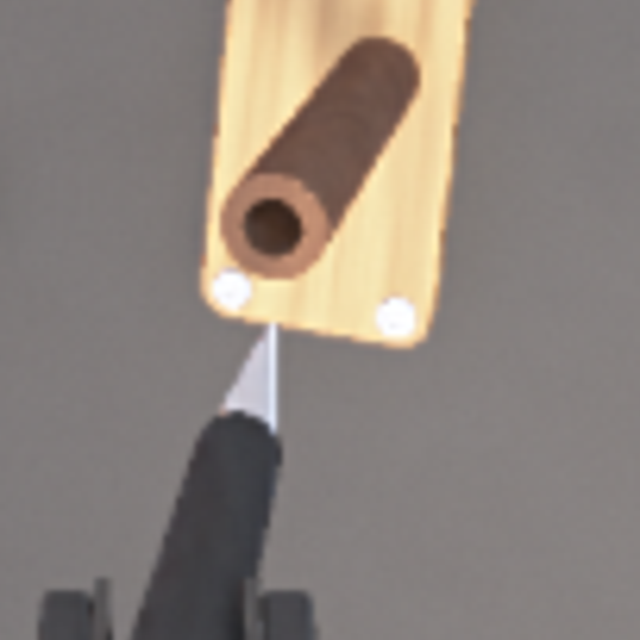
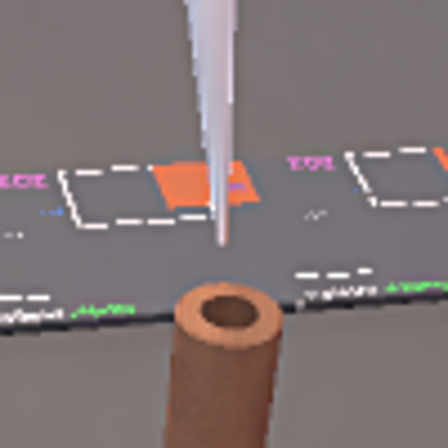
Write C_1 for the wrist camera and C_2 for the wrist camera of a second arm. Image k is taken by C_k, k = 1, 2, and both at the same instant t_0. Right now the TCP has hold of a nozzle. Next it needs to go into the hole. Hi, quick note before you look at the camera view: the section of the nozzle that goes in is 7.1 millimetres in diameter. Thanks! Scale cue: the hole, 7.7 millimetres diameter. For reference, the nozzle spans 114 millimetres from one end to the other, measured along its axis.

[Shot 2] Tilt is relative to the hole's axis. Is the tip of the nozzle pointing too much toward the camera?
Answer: No
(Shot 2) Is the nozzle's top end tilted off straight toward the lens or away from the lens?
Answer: Toward the lens, 6 degrees.
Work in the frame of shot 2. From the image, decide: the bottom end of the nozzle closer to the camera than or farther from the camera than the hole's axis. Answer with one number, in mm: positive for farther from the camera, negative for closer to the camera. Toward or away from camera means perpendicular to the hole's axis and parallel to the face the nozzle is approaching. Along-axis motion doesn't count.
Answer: 12
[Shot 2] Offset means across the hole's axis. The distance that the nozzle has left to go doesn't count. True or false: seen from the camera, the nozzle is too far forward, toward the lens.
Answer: False
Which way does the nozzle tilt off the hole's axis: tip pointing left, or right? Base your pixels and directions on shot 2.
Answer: Right
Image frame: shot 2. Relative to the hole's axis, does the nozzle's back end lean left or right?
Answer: Left
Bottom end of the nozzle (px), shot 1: (271,329)
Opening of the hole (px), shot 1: (272,228)
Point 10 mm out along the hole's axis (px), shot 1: (255,252)
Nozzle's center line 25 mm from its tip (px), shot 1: (255,389)
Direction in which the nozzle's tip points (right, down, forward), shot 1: [0.12, -0.08, 0.99]
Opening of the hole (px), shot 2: (229,312)
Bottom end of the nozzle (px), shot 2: (222,241)
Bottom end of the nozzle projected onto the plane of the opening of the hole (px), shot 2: (220,258)
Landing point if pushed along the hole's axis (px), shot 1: (275,322)
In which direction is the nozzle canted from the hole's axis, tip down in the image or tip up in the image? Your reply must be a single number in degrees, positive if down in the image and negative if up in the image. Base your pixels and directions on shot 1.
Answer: 5
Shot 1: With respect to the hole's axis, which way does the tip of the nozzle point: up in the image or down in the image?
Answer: Down
